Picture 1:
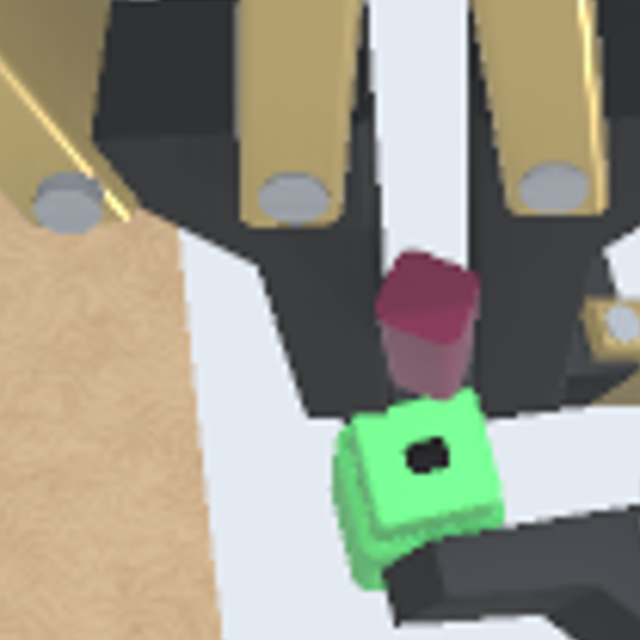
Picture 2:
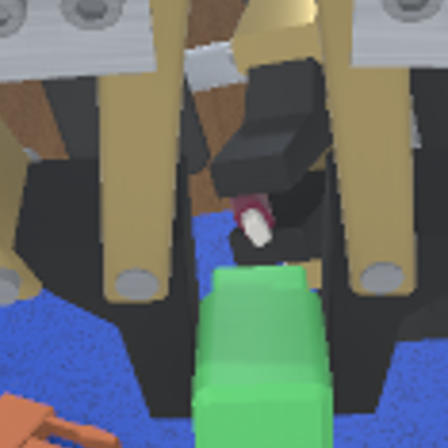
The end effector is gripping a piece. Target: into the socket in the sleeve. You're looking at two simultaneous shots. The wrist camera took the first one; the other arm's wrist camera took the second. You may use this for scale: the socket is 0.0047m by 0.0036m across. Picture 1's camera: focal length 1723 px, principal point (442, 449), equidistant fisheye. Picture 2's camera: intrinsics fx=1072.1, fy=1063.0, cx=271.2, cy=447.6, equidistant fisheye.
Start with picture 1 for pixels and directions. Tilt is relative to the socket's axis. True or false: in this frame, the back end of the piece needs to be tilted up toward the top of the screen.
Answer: True
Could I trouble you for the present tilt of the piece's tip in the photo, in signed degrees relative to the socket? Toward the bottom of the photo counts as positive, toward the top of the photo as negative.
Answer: -6°
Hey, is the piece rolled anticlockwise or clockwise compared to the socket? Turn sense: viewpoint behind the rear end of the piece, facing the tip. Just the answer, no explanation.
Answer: Clockwise
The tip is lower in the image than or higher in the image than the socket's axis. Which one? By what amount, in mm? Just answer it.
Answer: Lower, 1 mm
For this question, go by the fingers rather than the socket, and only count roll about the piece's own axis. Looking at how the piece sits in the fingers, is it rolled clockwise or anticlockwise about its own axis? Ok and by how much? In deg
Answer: Can't tell exactly from this view: probably between 47 deg clockwise and 12 deg clockwise. I'd look again from closer, or from another side.
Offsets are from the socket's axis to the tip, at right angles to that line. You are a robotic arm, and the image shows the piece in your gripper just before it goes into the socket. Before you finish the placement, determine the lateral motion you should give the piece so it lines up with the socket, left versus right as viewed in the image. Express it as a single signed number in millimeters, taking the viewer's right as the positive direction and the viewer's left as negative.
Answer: +2 mm
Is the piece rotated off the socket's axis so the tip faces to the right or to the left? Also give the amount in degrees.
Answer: Right, 5 deg
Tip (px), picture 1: (431, 380)
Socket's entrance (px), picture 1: (427, 456)
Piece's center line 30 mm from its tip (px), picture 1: (428, 305)
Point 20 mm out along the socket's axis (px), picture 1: (443, 405)
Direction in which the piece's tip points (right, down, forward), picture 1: [0.00, 0.14, 0.99]
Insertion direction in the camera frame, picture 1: [-0.09, 0.24, 0.97]
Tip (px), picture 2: (258, 234)
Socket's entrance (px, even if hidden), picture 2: (260, 309)
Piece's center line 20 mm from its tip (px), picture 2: (248, 200)
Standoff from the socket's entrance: 30 mm
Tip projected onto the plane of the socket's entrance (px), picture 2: (260, 321)
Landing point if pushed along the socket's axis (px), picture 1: (409, 460)
